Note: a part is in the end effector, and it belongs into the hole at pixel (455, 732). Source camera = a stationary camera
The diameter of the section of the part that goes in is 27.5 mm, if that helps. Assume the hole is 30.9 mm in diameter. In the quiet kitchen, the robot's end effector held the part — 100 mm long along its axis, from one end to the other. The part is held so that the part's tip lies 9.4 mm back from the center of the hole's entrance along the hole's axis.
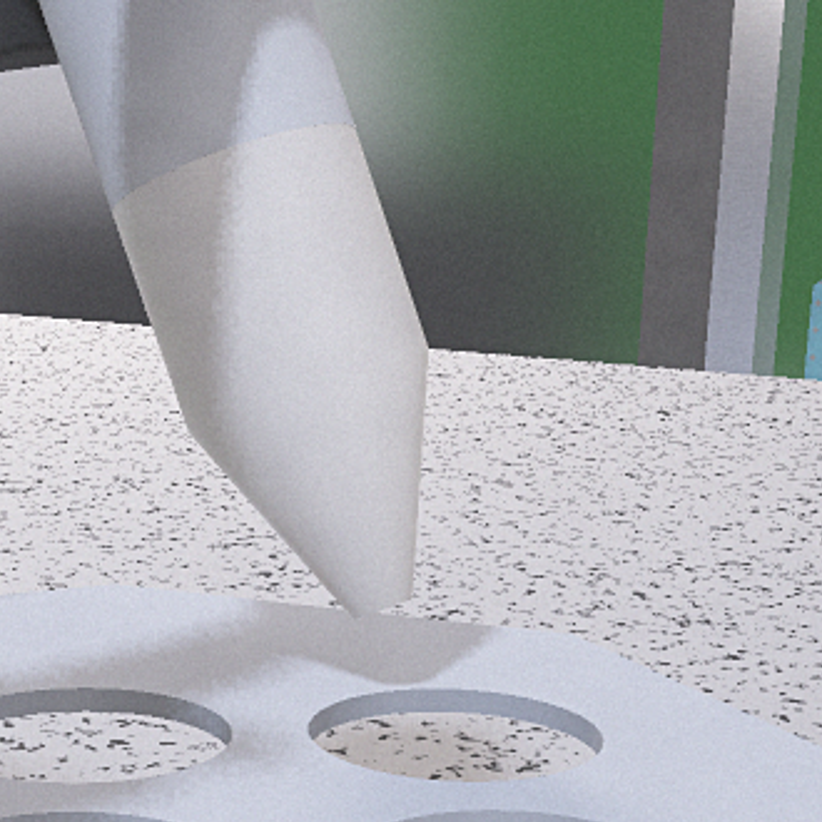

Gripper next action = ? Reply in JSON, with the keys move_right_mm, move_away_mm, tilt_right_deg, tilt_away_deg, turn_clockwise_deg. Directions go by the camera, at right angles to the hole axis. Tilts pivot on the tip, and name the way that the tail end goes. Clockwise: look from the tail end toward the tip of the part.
{"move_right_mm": 8.3, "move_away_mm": -13.4, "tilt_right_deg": 21, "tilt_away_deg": -13, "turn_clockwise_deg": 0}
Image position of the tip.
(382, 608)
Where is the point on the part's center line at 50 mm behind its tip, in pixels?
(232, 166)
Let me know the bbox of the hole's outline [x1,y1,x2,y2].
[308, 688, 603, 781]
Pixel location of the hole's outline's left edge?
(308, 726)
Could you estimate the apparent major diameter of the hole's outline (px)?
295 px
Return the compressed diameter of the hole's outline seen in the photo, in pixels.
92 px
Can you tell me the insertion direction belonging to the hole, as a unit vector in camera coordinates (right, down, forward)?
[-0.03, 0.95, 0.31]
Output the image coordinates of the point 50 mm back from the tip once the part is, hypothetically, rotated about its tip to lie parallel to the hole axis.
(399, 132)
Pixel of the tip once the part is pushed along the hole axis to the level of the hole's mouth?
(379, 691)
